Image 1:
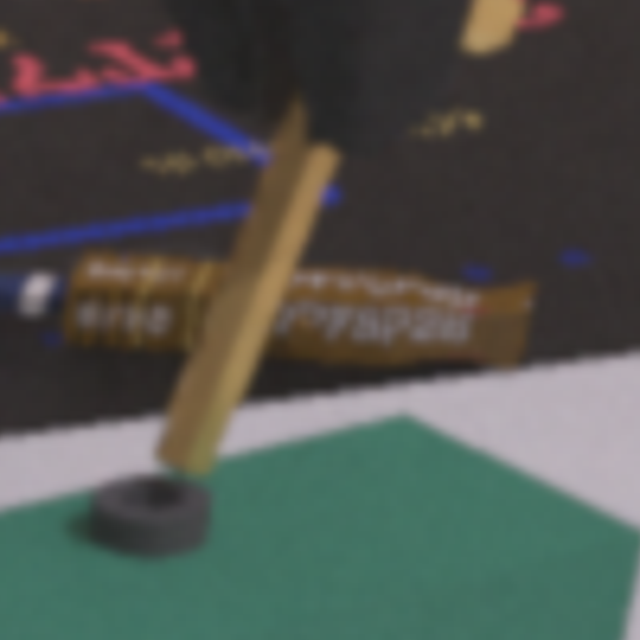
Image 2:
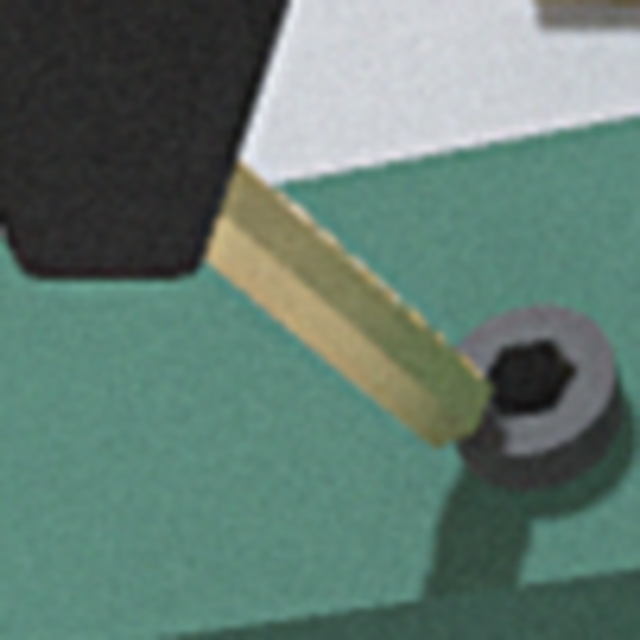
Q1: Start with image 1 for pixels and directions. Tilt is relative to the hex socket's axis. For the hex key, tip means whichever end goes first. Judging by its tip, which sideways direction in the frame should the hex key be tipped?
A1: Right
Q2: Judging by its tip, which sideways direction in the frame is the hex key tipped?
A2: Left
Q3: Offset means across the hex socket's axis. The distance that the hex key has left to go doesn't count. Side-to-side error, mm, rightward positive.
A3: 1.7 mm
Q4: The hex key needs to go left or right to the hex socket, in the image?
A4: Left
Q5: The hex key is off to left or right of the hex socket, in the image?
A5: Right
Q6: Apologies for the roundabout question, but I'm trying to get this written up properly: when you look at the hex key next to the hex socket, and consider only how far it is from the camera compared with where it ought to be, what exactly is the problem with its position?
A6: It's too far from the camera
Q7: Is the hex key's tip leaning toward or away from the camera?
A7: It's leaning toward the camera.
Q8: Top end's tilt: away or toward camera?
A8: away
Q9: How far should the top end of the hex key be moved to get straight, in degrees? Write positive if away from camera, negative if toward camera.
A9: -16°
